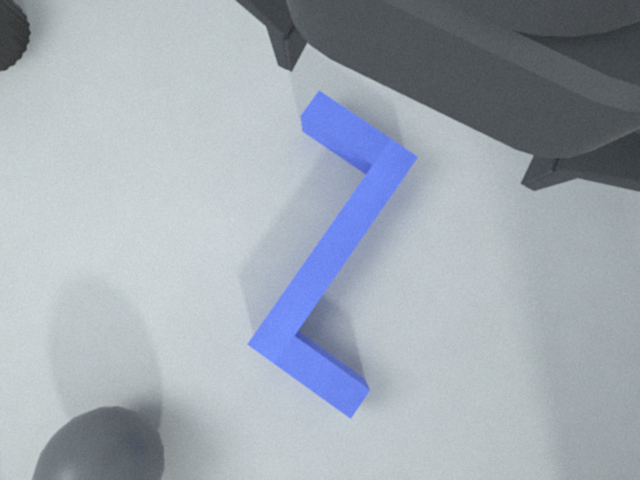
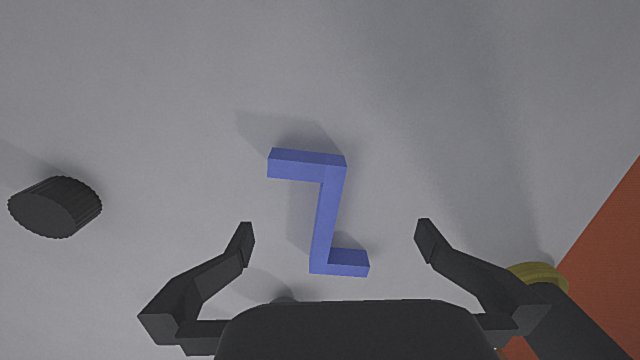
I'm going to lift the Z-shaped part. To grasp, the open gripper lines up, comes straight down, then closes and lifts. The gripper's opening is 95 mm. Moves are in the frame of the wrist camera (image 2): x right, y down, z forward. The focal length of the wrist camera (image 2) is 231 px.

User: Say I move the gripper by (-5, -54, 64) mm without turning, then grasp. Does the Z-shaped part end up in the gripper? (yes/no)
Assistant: no

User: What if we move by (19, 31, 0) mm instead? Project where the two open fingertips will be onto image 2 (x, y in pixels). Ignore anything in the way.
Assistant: (285, 284) and (447, 280)

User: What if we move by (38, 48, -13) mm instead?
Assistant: (319, 327) and (498, 323)
